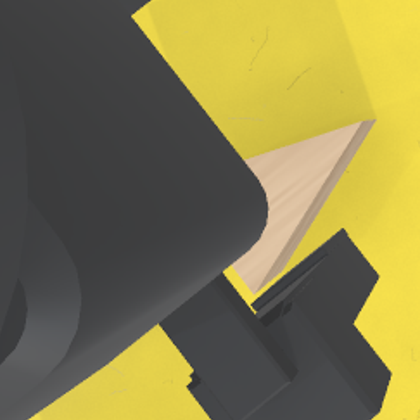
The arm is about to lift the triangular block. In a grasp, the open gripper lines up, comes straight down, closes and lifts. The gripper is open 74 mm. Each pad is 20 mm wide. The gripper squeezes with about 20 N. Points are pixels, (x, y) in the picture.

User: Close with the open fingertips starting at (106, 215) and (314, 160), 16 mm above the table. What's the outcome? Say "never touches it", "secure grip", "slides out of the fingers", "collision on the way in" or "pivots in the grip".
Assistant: collision on the way in
